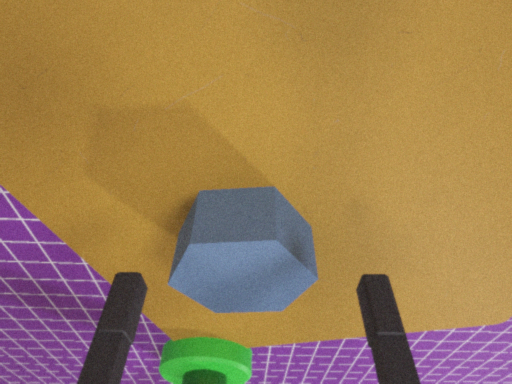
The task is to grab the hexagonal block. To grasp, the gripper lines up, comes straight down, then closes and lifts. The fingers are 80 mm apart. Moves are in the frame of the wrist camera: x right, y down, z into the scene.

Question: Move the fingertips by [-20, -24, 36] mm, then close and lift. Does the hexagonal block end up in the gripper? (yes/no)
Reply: no
